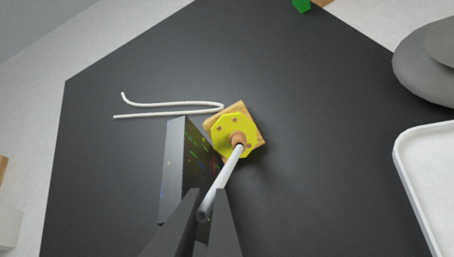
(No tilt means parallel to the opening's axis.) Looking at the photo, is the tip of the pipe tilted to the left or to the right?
To the right.
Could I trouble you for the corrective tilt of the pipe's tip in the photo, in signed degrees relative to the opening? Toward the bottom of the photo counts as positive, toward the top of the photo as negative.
+2°
